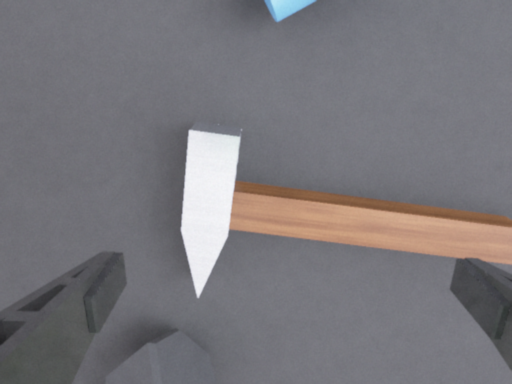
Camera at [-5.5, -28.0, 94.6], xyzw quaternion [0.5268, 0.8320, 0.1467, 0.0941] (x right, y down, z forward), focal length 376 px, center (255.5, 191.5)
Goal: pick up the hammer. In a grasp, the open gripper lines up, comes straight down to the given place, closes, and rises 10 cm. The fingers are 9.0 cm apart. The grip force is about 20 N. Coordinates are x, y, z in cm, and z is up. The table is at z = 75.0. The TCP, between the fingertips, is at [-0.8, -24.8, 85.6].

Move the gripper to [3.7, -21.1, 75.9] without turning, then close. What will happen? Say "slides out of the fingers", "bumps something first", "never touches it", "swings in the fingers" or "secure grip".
bumps something first
